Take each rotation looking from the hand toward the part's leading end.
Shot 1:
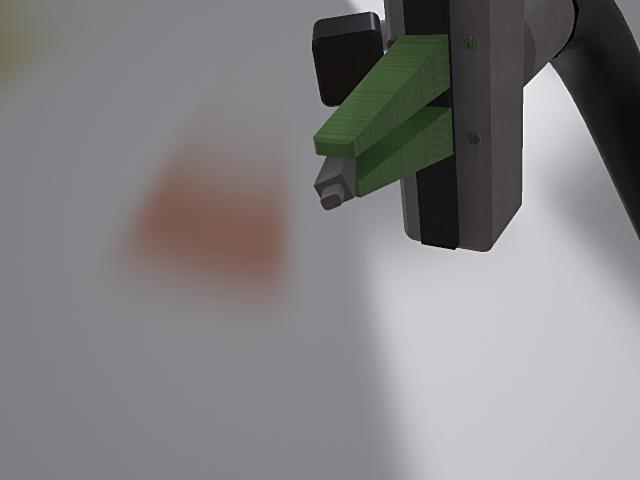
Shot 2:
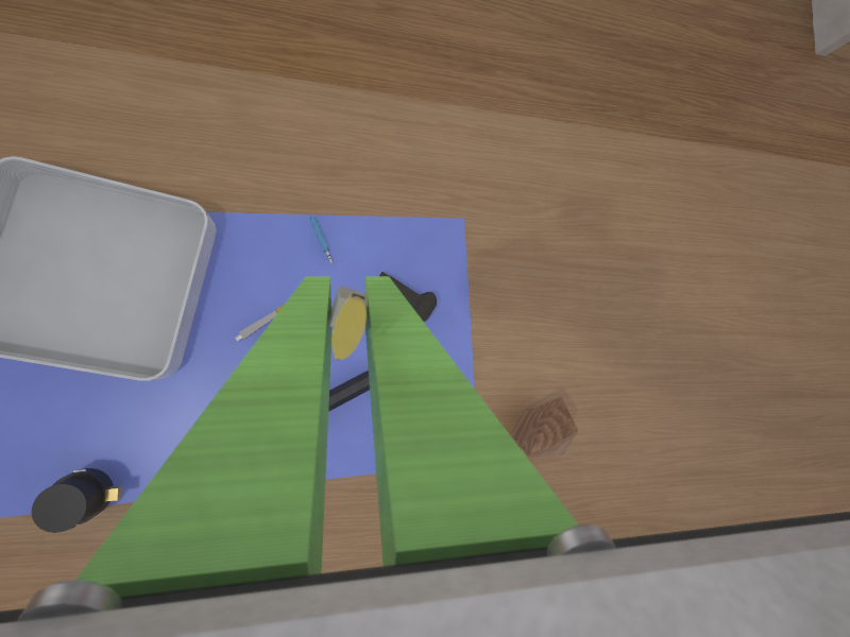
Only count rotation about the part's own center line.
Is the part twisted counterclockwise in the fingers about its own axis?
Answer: no
